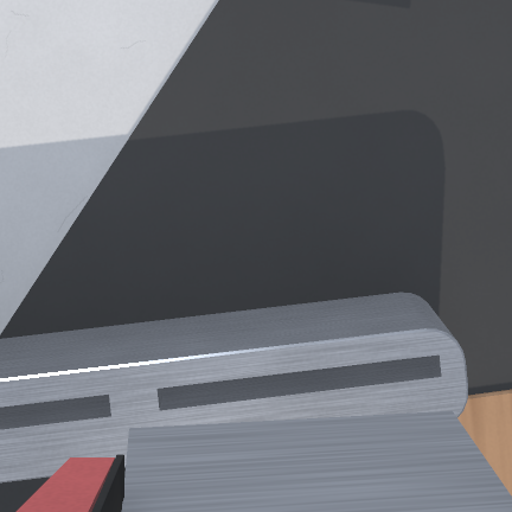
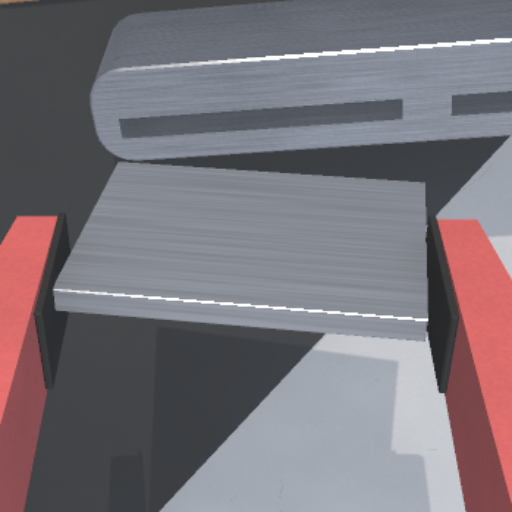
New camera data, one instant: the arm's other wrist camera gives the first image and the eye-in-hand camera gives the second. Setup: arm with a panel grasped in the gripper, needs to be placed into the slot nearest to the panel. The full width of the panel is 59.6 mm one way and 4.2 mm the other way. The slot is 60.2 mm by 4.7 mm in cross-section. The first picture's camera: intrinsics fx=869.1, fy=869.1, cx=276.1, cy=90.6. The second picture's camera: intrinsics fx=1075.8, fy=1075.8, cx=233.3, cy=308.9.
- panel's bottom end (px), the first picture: (294, 429)
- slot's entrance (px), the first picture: (300, 382)
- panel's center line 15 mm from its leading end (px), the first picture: (307, 473)
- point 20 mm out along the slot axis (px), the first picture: (307, 421)
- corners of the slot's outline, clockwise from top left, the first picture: (156, 388), (439, 354), (441, 376), (159, 410)
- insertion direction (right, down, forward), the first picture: [-0.04, -0.03, 1.00]
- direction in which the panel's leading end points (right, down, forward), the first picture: [-0.12, -0.10, 0.99]
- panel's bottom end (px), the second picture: (269, 181)
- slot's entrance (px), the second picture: (259, 119)
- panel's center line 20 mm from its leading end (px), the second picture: (256, 231)
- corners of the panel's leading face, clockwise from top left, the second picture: (118, 161), (425, 182), (423, 201), (119, 180)
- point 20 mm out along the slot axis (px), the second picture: (256, 166)
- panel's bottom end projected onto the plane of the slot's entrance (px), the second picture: (272, 121)
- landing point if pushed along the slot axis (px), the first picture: (287, 380)
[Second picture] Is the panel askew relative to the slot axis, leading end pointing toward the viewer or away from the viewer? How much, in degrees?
4° away
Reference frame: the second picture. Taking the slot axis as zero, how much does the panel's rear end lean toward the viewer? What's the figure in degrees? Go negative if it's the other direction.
4
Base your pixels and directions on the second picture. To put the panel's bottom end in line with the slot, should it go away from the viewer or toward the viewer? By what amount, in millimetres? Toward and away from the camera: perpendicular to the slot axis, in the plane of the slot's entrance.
0.4 mm toward
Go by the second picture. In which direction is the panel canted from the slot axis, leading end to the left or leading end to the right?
right
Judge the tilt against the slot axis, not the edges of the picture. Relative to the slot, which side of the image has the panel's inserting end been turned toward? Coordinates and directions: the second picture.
Right
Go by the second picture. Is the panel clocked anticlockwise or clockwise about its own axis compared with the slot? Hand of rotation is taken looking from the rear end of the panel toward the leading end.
clockwise
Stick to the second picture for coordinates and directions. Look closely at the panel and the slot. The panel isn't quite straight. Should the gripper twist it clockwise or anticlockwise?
anticlockwise
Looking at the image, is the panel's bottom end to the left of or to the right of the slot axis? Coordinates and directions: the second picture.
right
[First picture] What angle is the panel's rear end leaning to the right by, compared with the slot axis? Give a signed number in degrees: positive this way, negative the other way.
4
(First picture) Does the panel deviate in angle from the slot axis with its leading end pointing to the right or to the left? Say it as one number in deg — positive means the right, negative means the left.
-4
